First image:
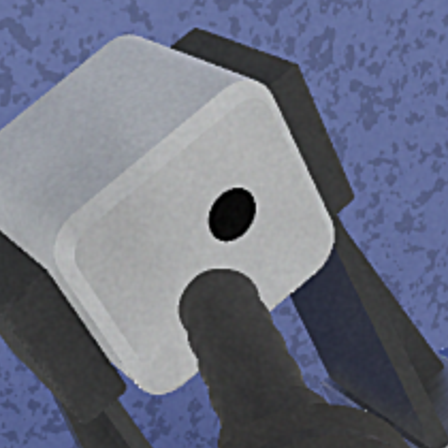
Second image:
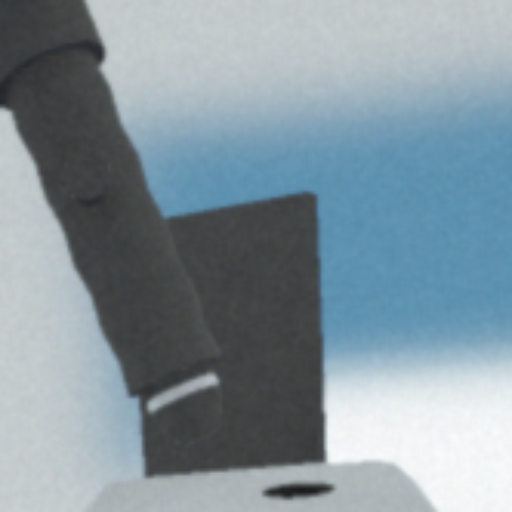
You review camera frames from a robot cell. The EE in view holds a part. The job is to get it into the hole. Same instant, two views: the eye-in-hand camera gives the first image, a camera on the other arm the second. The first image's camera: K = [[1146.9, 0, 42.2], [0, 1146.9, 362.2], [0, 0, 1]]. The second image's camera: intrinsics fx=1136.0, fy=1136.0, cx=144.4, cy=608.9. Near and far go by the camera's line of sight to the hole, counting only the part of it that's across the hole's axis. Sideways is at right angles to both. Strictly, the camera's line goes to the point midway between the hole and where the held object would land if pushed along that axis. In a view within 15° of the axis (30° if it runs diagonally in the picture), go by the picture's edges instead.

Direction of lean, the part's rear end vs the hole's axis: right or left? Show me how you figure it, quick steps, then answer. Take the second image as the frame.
Tip at (201, 438)
30 mm back along its center line: (70, 127)
If it were straight, that would be at (171, 79)
The difference has a component of 110.5 px left
At about 11.56 px/mm, that's 110.5 / 11.56 = 9.6 mm
Its rear end leans asin(9.6 / 30) = 19° that way, so its tip points right
Final answer: Left
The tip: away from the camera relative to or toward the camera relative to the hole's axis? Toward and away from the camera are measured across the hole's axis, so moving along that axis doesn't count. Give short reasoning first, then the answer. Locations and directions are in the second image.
The second image: tip at (201, 438), hole at (298, 490)
The first image: tip at (209, 285), hole at (232, 214)
Let g be the gap along the axis, d the offset away from the second image's camera, and s the offset to the right in the second image
s ≈ -8.6 mm
In the second image it looks 5.3 mm out along the axis: 0.98 g + 0.22 d + 0.01 s = 5.3
In the first image it looks 1.9 mm out along the axis: 0.63 g - 0.7 d + 0.34 s = 1.9
Solving: g = 5.9 mm, d = -1.6 mm
Final answer: Toward
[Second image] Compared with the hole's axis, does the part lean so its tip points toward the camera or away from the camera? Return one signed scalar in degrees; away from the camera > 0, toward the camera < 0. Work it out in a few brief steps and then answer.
If it were straight, the part would be seen about 80° from end-on
It's seen about 93° from end-on
Its rear end leans 93 - 80 = 13° away from the camera, so its tip points toward the camera
Final answer: -13
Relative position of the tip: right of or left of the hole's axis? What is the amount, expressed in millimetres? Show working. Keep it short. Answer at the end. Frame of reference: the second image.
Tip at (201, 438), hole at (298, 490)
Gap along the axis ≈ 5.9 mm
Pushed straight in, it lands at (206, 501)
Its miss has a component of 92.5 px left
Scale that way ≈ 10.81 px/mm
Offset = 92.5 / 10.81 = 8.6 mm
Final answer: 8.6 mm left
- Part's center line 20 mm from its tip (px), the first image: (244, 363)
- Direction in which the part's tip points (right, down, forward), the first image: [-0.05, -0.46, 0.89]
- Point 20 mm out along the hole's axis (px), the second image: (285, 267)
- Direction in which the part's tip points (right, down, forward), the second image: [0.39, 0.92, 0.06]
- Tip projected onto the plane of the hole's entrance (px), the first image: (183, 267)
